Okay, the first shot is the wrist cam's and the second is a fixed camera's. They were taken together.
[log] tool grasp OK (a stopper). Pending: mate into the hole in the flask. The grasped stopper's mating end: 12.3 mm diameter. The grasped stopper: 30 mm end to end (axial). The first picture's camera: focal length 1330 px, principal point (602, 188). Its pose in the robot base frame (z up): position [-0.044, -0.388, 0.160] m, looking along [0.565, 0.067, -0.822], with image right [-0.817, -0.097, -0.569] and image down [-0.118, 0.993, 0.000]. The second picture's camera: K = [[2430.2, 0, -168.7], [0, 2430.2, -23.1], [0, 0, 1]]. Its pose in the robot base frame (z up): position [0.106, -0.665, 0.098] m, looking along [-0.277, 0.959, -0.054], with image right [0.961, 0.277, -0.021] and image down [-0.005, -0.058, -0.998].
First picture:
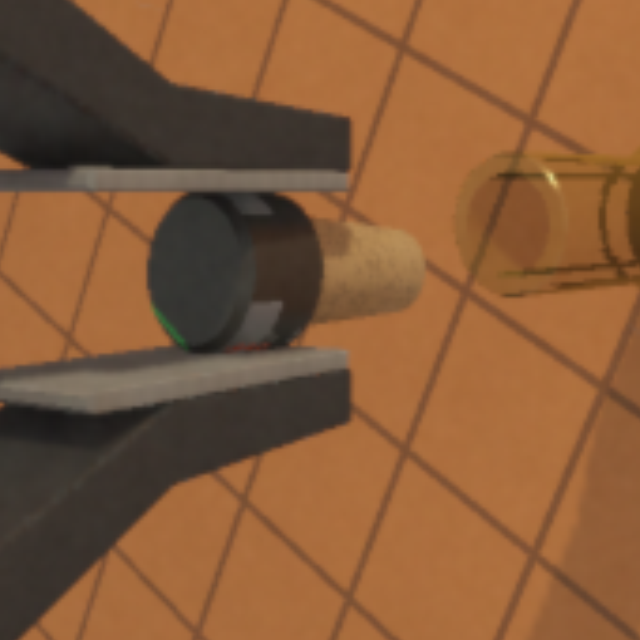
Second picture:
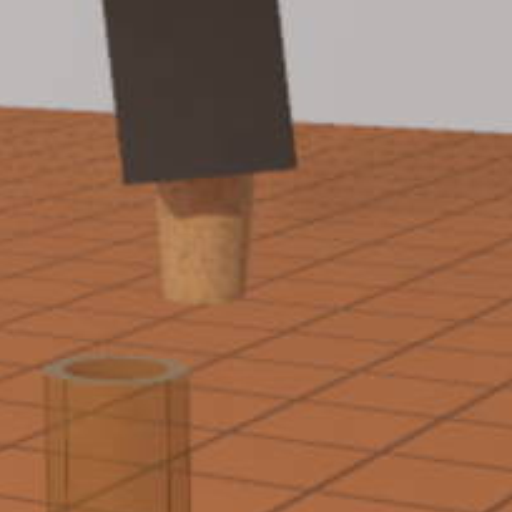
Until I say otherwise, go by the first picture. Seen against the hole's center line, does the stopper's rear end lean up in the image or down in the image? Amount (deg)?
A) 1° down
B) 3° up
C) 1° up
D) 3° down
B
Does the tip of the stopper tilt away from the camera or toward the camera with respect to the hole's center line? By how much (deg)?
toward, 1°
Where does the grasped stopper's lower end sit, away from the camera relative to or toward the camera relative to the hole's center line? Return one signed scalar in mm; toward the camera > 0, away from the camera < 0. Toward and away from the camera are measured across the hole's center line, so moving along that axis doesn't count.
-11.1
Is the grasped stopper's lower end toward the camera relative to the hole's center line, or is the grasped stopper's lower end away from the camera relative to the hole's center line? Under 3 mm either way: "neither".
away
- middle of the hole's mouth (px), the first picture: (507, 224)
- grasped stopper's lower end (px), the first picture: (394, 270)
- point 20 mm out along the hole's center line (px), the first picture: (392, 228)
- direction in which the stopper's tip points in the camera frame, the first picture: [0.58, 0.05, 0.81]
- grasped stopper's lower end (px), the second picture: (204, 294)
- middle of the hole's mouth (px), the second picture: (116, 369)
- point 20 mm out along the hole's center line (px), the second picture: (113, 207)
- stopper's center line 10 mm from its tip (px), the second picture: (204, 215)
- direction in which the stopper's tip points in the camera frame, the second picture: [0.02, 0.99, 0.10]
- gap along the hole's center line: 8.3 mm
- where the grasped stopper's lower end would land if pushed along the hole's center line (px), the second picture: (205, 360)
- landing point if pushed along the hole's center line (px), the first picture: (440, 267)
